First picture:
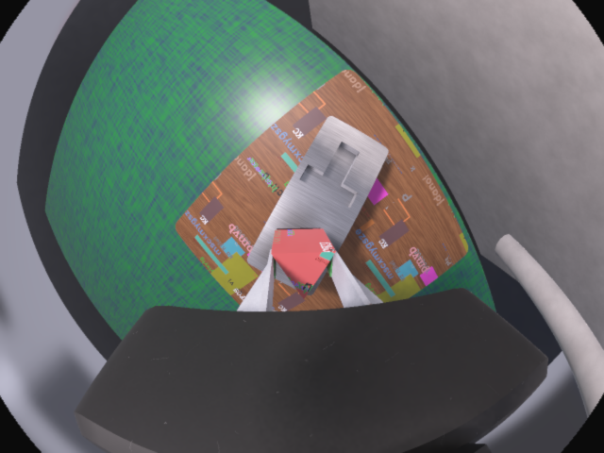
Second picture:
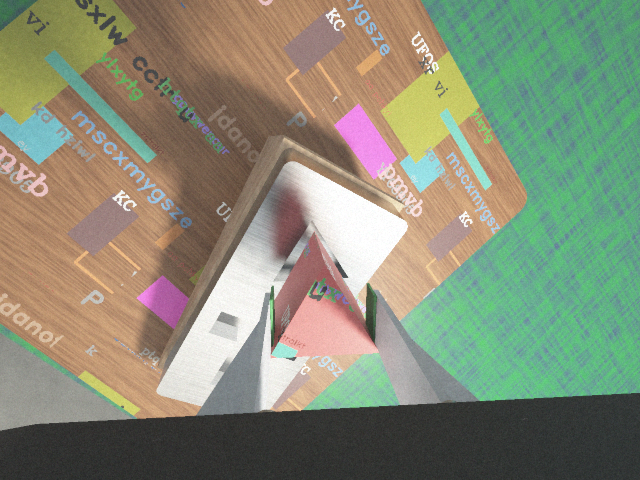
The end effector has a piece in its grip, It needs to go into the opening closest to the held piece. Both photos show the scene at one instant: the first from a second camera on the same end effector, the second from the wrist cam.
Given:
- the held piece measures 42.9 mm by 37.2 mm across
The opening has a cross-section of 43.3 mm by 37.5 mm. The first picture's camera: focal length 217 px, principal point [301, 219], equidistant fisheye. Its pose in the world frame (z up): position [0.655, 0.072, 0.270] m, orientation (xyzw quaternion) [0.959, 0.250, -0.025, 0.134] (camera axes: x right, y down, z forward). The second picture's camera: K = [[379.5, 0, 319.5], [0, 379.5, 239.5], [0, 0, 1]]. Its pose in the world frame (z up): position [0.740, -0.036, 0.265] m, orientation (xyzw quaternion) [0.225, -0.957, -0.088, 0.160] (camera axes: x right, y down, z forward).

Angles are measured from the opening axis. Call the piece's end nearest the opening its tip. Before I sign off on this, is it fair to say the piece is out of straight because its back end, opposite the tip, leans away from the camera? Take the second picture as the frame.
No

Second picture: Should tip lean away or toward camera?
toward
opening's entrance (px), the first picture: [298, 240]
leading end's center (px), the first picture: [299, 242]
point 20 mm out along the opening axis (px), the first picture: [299, 242]
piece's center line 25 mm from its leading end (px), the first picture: [301, 253]
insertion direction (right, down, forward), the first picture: [-0.03, 0.01, 1.00]
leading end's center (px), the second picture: [314, 277]
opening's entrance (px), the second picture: [311, 261]
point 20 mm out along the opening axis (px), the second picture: [315, 282]
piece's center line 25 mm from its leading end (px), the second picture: [318, 297]
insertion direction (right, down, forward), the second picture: [-0.12, -0.49, 0.87]
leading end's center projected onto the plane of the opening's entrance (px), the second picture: [311, 260]
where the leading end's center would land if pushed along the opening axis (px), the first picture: [298, 240]
